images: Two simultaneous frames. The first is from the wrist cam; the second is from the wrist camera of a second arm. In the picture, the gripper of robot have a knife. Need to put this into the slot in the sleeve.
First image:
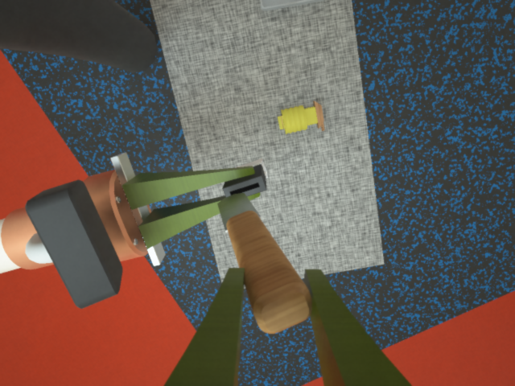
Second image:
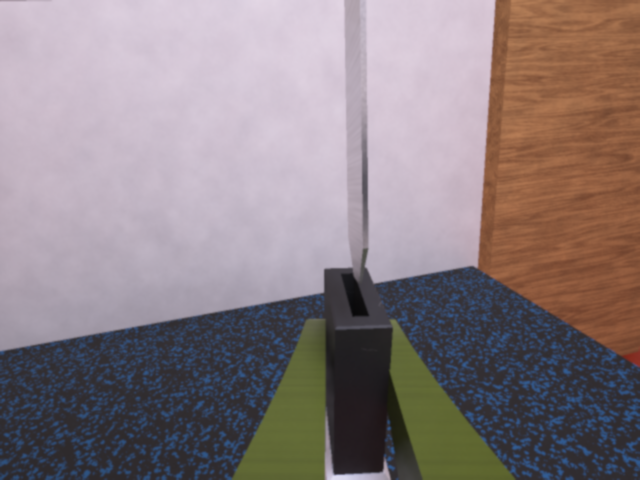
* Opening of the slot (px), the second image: (353, 292)
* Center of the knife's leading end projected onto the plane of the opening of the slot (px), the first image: (230, 192)
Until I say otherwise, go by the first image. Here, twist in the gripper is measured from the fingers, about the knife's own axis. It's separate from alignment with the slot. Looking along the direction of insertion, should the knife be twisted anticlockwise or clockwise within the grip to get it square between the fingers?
clockwise
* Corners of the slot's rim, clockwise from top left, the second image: (340, 273), (354, 273), (369, 316), (352, 316)
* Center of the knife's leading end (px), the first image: (229, 196)
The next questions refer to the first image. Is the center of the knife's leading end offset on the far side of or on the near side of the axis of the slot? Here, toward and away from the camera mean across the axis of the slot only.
Far side
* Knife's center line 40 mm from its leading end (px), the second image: (354, 74)
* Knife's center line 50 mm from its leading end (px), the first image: (239, 216)
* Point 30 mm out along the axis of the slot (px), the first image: (242, 202)
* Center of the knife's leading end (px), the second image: (357, 280)
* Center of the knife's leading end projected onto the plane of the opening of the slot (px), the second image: (356, 314)
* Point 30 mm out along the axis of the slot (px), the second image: (356, 164)
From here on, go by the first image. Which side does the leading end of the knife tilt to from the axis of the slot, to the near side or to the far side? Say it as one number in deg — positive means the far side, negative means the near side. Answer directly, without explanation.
6.7
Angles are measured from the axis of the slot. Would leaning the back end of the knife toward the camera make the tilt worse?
Yes
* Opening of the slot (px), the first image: (244, 189)
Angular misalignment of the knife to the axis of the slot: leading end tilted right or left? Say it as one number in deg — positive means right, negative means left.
-9.9
